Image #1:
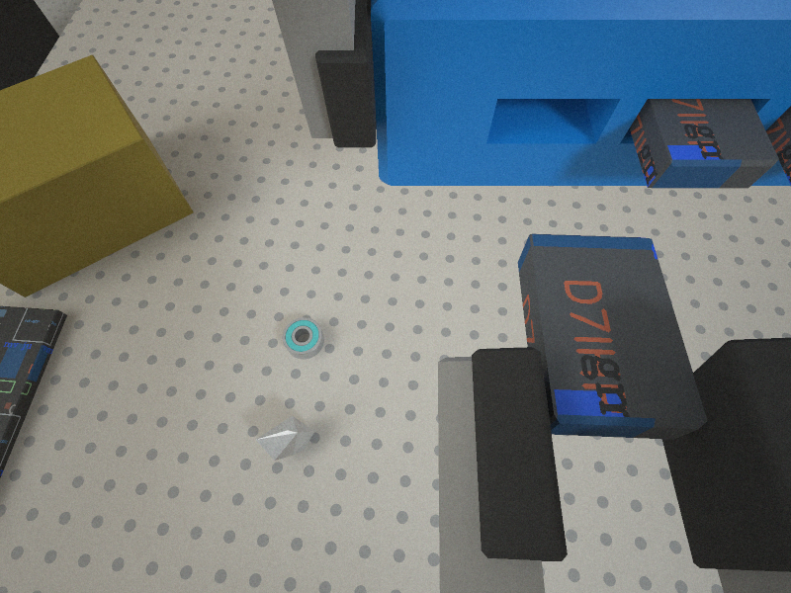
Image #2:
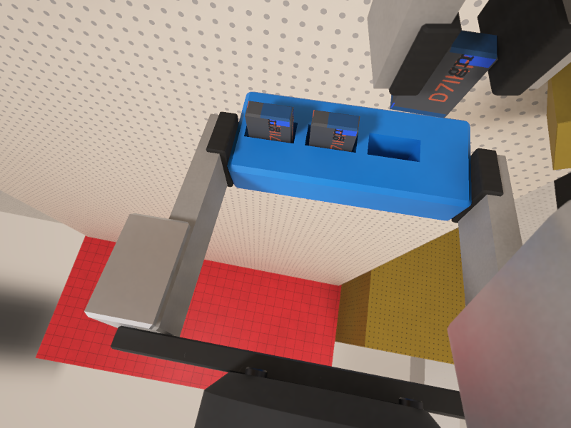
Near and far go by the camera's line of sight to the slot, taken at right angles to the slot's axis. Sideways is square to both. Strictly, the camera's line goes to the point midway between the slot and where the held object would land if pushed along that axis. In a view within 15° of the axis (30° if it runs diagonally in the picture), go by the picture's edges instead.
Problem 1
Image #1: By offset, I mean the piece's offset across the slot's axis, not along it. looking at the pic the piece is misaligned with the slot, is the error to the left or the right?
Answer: to the right

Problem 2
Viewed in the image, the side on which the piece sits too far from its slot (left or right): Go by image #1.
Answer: Right

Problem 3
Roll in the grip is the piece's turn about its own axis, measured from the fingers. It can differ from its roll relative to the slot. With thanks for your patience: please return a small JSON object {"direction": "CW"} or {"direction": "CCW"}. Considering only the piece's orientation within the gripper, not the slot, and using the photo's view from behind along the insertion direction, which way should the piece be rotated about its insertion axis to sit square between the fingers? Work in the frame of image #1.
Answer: {"direction": "CCW"}

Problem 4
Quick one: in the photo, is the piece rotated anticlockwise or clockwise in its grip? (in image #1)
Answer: It's rotated clockwise in its grip.

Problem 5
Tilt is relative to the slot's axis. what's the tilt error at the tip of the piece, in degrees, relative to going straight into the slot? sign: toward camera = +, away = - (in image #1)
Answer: -5°
